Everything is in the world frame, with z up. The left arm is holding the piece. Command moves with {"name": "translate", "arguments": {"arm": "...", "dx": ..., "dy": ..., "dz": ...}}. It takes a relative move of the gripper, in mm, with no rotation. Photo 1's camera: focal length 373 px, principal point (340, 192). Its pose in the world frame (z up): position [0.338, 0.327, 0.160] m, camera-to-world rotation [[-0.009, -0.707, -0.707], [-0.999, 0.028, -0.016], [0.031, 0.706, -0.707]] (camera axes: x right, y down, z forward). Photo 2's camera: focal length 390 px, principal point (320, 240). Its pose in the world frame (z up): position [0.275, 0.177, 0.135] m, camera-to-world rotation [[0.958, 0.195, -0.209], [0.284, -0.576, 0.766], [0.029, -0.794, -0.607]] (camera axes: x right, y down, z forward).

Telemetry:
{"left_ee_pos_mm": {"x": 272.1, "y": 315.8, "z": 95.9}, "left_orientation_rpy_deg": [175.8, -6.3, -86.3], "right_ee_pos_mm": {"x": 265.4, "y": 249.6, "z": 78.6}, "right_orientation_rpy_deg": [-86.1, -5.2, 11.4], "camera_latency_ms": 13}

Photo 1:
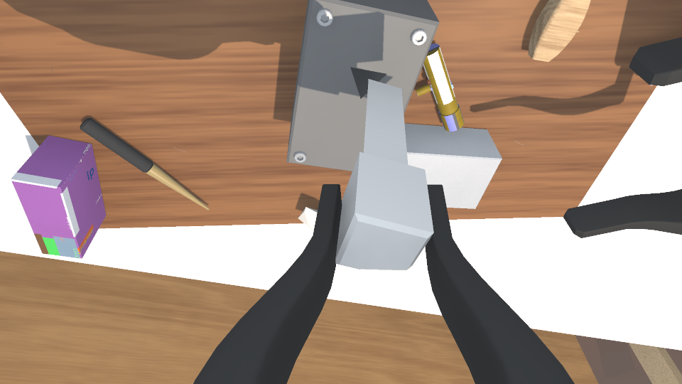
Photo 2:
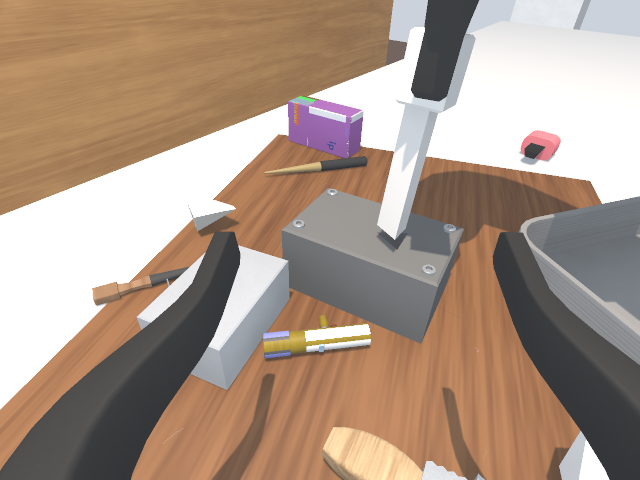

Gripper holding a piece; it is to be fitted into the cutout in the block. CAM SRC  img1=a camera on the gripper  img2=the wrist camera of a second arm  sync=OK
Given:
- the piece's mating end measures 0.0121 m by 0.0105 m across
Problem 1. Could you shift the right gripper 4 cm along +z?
{"name": "translate", "arguments": {"arm": "right", "dx": 0.0, "dy": 0.0, "dz": 40.0}}
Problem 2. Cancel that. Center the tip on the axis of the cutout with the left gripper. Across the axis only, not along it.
{"name": "translate", "arguments": {"arm": "left", "dx": 1.0, "dy": 5.1, "dz": 0.0}}
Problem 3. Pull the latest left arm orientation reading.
[175.8, -6.3, -86.3]
